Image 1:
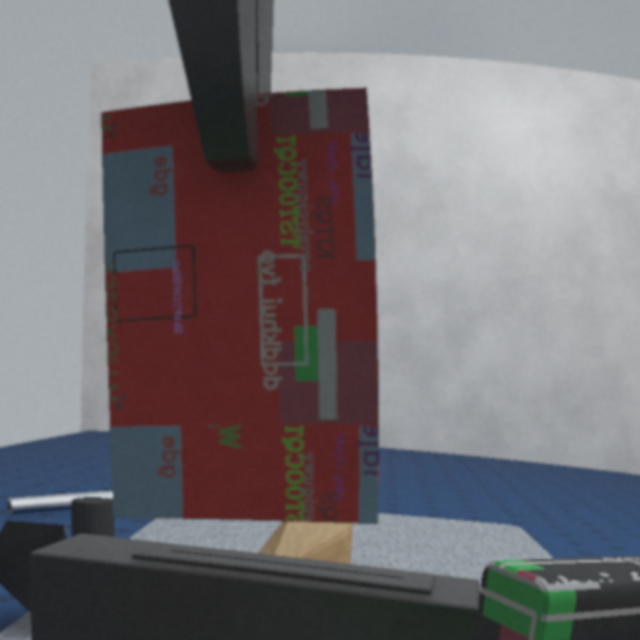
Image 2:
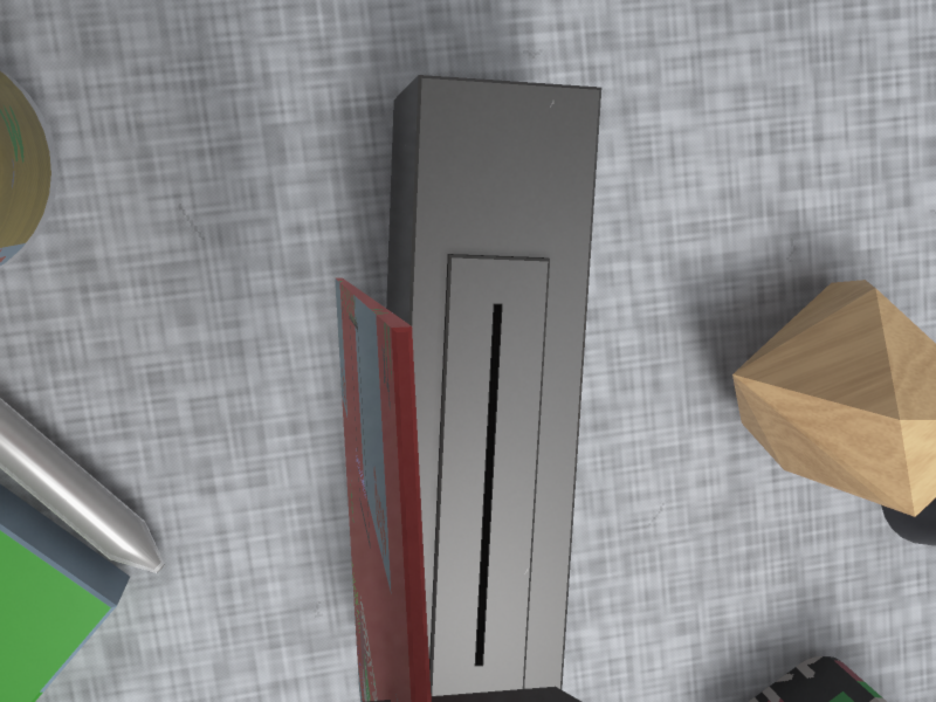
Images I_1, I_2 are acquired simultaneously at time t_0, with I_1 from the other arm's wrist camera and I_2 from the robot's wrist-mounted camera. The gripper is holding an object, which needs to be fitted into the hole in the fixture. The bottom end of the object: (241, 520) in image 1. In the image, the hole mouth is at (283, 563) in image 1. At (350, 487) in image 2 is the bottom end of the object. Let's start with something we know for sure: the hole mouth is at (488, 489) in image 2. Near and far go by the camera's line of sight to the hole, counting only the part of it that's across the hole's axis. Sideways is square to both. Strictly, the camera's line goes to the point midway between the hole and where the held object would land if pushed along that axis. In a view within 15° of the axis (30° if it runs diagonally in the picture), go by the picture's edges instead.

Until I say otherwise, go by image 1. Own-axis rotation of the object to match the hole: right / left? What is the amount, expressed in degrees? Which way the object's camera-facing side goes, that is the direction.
left, 4.8°

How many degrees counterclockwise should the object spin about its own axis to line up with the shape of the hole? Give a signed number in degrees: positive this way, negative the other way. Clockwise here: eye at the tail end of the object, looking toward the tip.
-4.8

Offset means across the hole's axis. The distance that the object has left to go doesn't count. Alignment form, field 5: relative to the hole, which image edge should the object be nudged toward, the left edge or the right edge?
Right edge

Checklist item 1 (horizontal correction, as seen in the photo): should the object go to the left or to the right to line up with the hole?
Right

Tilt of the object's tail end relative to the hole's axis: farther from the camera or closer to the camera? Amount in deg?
farther, 0.8°

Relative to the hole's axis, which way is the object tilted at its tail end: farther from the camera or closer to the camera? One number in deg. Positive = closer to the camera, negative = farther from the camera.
-0.8

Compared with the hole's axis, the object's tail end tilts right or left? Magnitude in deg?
left, 3.4°

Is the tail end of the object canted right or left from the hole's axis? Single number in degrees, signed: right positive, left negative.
-3.4

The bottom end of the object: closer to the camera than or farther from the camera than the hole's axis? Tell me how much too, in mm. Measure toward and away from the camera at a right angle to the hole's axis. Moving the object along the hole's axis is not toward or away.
closer, 18.8 mm

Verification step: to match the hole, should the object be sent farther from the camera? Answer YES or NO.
YES
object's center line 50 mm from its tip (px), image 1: (236, 267)
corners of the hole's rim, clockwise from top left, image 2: (492, 310), (502, 310), (483, 659), (474, 660)
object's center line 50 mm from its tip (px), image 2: (377, 629)
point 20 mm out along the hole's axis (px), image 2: (516, 536)
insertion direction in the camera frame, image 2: [-0.16, -0.16, 0.98]
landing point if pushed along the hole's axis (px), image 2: (346, 461)
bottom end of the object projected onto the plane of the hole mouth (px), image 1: (238, 581)

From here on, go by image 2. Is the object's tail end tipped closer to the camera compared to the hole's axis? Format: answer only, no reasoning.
yes
